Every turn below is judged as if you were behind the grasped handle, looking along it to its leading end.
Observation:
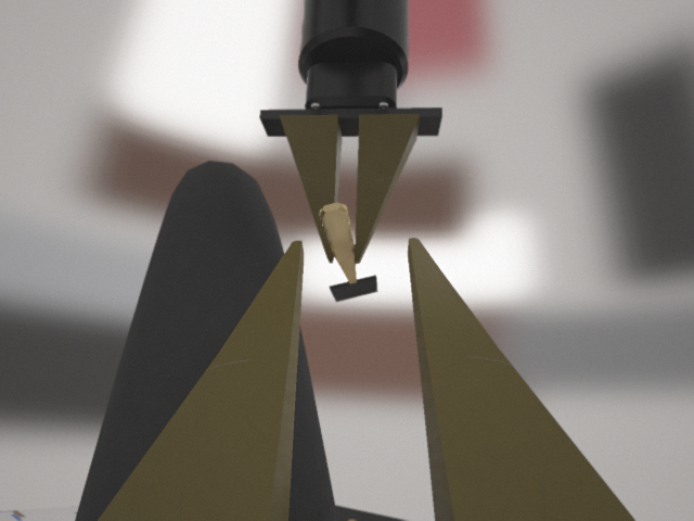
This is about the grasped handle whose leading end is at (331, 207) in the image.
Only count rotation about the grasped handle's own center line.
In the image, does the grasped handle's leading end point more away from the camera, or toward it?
Toward
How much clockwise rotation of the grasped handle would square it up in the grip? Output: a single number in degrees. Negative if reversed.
-16
